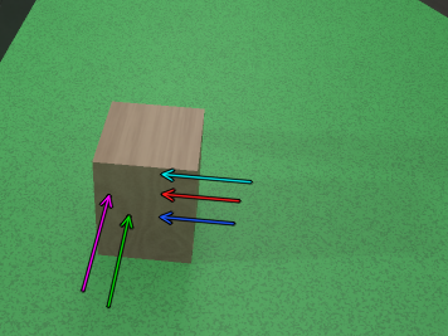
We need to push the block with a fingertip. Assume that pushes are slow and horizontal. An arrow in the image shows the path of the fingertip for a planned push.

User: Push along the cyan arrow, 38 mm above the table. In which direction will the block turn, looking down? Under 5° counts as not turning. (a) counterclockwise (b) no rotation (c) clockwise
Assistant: c
